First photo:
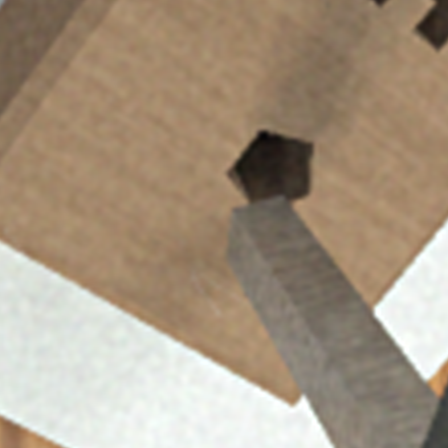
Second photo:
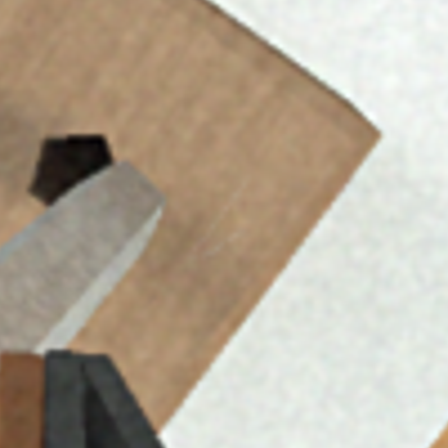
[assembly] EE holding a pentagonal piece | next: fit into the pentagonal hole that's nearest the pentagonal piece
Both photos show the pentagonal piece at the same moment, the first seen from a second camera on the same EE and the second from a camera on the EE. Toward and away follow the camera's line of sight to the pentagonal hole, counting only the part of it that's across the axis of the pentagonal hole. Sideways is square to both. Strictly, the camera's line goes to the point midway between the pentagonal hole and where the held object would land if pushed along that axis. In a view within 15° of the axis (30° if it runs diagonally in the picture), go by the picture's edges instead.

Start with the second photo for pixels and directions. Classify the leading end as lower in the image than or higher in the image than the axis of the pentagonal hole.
lower

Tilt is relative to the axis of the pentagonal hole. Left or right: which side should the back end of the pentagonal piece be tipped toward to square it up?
Right

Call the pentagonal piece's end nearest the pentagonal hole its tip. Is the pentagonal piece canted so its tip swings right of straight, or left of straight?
Right
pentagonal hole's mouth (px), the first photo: [273, 171]
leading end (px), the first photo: [264, 235]
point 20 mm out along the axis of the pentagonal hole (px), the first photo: [326, 267]
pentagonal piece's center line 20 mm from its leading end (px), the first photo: [316, 313]
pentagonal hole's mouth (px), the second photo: [75, 176]
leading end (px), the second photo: [120, 206]
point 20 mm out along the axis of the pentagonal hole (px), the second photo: [58, 215]
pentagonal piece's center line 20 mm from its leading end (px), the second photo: [73, 253]
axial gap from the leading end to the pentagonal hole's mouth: 5.1 mm
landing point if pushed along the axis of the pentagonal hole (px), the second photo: [123, 196]
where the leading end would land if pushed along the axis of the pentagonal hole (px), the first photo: [253, 212]

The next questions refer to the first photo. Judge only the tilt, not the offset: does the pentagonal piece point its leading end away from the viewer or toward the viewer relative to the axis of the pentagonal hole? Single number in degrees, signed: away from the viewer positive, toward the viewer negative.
+6.7
